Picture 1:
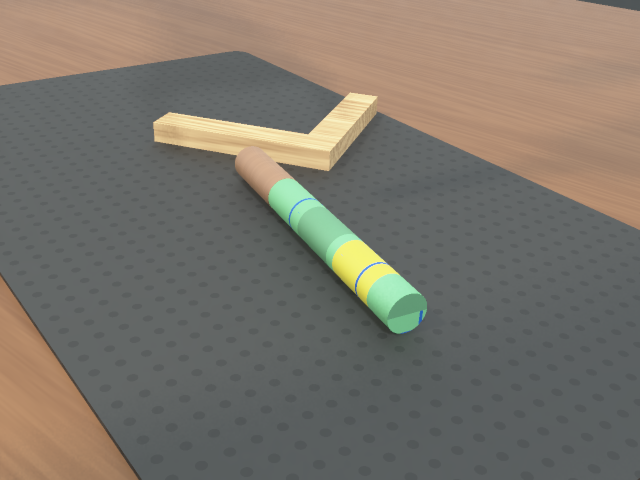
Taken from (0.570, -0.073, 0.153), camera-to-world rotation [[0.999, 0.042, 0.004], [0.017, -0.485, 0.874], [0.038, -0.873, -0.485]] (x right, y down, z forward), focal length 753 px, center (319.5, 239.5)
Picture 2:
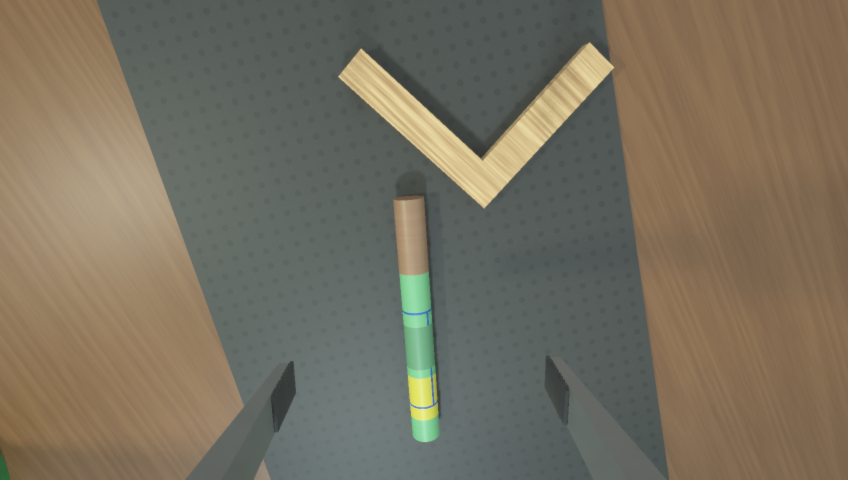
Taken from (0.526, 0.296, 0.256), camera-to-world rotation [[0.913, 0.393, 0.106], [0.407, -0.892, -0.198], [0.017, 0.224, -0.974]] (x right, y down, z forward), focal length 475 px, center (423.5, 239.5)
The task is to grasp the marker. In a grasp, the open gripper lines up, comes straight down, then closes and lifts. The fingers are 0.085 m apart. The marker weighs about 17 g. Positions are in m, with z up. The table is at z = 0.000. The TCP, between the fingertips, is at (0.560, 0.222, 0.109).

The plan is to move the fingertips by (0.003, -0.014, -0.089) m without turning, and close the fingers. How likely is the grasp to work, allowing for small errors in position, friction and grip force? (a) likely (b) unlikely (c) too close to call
b

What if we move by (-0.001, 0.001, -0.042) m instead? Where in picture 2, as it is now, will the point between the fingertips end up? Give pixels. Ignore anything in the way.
(418, 322)

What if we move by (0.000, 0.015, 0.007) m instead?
(439, 345)

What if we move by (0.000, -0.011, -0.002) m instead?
(407, 397)

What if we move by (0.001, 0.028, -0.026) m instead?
(451, 279)

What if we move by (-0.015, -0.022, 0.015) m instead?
(347, 438)

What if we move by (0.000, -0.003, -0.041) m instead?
(416, 331)

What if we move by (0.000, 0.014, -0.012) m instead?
(435, 325)

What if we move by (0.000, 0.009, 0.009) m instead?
(431, 365)
